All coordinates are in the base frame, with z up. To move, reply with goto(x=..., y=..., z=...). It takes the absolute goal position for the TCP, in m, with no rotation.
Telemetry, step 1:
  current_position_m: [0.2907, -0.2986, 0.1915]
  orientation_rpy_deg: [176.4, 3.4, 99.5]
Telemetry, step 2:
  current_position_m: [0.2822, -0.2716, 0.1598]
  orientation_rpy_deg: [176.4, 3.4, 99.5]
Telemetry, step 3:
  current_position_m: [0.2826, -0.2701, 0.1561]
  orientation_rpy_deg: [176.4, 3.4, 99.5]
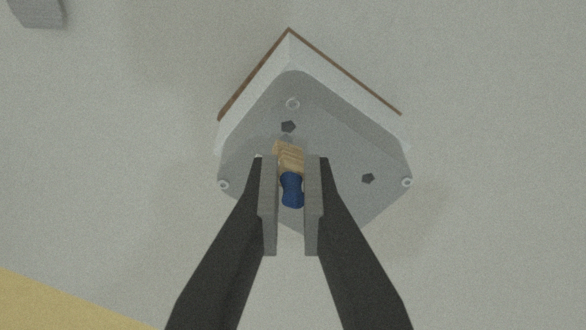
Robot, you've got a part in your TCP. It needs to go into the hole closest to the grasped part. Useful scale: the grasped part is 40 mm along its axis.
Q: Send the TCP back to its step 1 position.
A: goto(x=0.2907, y=-0.2986, z=0.1915)

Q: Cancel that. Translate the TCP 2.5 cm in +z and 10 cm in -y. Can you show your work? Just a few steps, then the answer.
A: Now at [0.2826, -0.2701, 0.1561]
Move by [0.0000, -0.1000, 0.0250]
x: 0.2826 + 0.0000 = 0.2826
y: -0.2701 - 0.1000 = -0.3701
z: 0.1561 + 0.0250 = 0.1811
Answer: goto(x=0.2826, y=-0.3701, z=0.1811)
